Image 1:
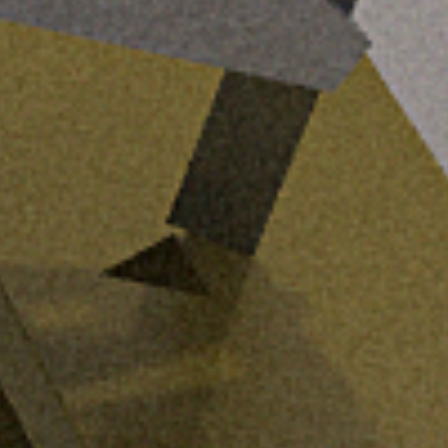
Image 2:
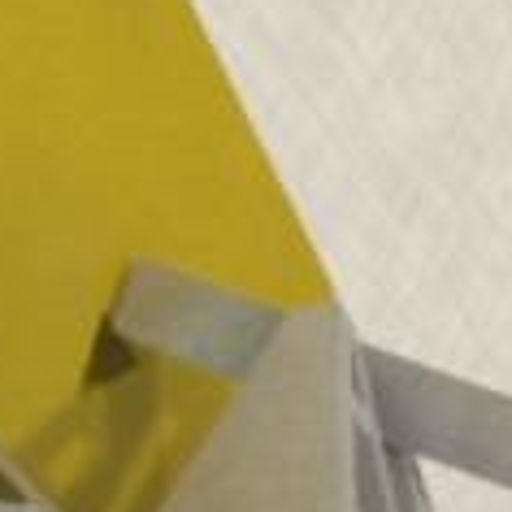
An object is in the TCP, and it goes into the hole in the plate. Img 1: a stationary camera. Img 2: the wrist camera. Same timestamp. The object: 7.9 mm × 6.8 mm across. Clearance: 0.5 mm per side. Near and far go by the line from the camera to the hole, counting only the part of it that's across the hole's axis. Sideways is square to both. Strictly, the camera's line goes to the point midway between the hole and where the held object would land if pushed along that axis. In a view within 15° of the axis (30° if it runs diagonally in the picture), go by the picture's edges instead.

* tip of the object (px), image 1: (214, 225)
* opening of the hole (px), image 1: (161, 268)
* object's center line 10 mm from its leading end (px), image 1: (248, 139)
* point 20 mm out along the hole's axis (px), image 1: (194, 65)
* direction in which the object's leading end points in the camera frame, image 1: [-0.21, 0.66, 0.73]
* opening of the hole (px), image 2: (107, 358)
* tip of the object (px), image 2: (132, 293)
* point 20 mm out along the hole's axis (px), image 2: (256, 426)
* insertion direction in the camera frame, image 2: [-0.81, -0.20, 0.56]
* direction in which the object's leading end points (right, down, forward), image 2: [-0.89, -0.27, 0.37]
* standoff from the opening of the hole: 1.0 mm
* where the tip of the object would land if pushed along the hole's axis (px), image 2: (125, 291)
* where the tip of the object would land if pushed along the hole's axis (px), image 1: (213, 235)
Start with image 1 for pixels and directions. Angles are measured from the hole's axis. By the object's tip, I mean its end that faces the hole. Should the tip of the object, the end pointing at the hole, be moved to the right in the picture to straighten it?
Yes
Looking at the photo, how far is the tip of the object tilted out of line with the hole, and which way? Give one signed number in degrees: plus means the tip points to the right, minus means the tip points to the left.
-9°
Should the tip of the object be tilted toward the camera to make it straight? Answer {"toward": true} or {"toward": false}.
{"toward": true}
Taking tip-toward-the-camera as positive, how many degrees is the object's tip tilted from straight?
-8 degrees
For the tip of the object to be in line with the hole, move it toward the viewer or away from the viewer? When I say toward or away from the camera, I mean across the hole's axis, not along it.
toward
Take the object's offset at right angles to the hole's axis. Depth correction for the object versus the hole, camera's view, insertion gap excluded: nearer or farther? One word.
nearer
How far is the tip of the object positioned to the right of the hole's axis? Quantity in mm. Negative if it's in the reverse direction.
3.8
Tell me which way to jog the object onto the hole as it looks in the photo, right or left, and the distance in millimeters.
Left, 3.8 millimeters
